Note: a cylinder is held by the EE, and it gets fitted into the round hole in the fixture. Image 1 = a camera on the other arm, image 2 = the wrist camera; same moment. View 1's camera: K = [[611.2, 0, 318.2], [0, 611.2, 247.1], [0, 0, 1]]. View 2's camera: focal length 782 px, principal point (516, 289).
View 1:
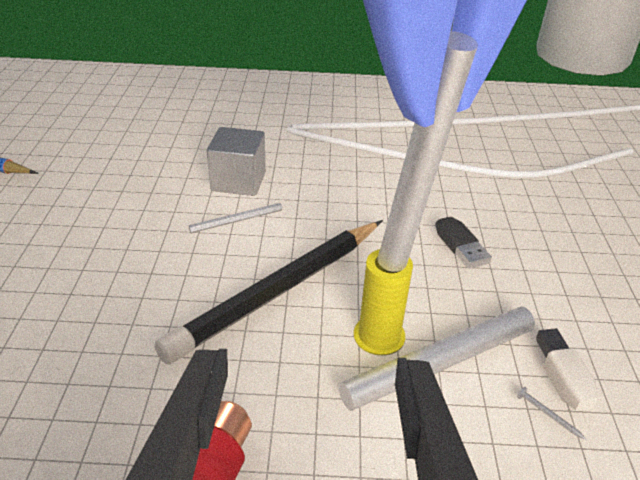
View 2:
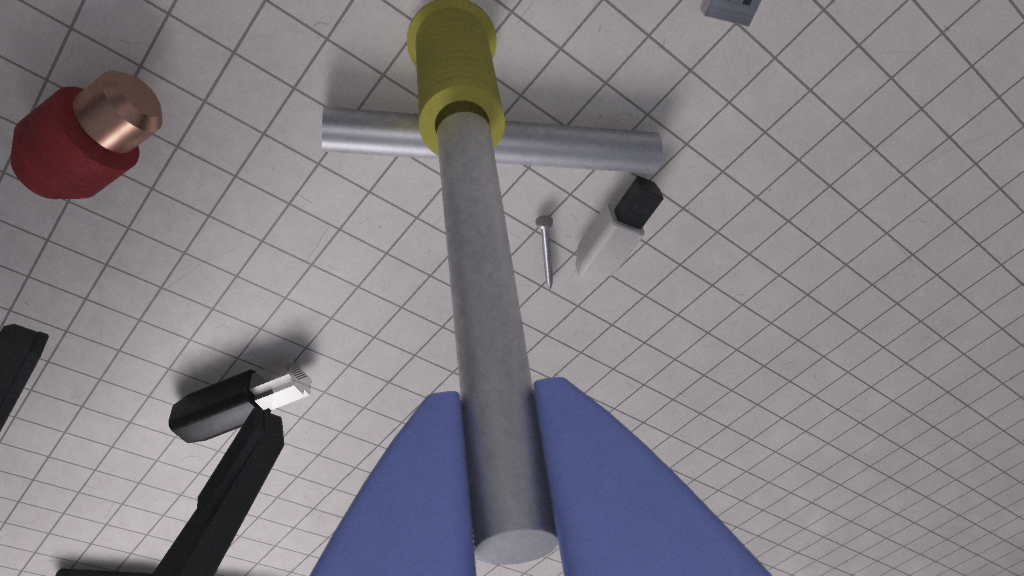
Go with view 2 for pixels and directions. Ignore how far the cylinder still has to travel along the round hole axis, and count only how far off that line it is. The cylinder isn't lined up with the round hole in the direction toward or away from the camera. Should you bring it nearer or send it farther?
Nearer
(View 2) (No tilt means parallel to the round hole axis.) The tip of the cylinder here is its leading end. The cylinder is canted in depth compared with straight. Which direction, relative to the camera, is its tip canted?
Toward the camera
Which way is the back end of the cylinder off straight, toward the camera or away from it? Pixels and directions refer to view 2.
Away from the camera, by 7°.
